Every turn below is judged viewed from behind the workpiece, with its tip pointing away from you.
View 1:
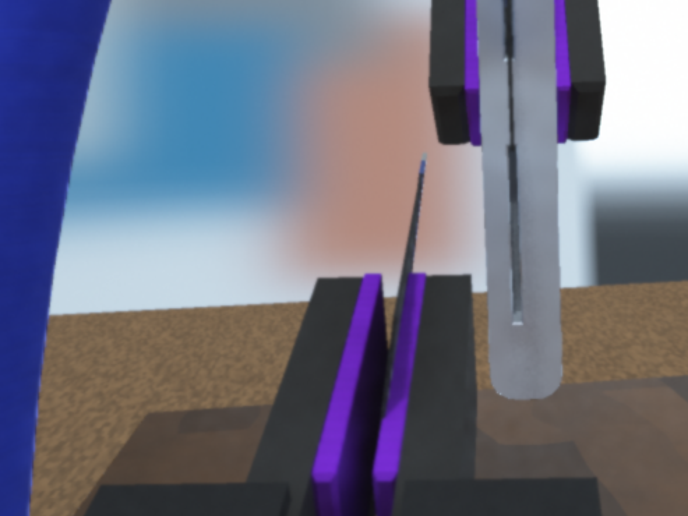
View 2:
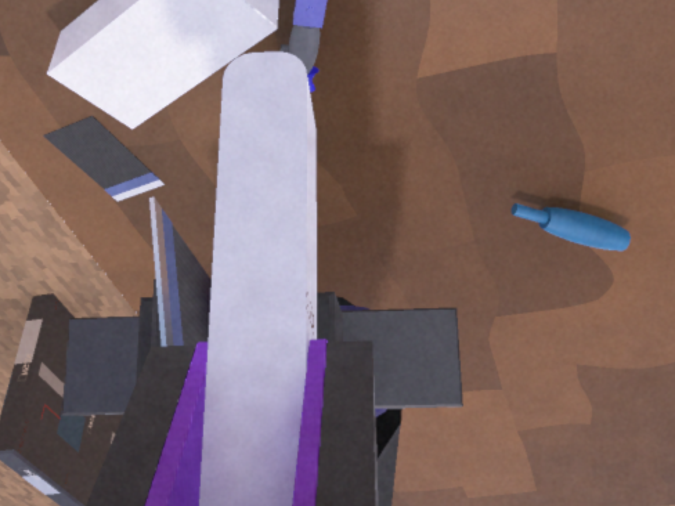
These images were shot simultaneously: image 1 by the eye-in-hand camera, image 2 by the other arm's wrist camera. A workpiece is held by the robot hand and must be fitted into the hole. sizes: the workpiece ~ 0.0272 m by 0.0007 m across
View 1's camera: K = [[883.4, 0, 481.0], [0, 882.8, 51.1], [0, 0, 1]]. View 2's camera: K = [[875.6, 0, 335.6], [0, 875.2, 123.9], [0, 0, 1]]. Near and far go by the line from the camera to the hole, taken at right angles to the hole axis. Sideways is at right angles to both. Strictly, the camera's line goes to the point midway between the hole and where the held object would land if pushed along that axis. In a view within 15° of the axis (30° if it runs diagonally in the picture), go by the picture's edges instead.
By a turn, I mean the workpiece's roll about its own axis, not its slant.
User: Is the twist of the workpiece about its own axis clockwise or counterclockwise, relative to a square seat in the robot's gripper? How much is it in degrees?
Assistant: 9 degrees clockwise
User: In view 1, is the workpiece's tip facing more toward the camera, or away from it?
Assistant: away
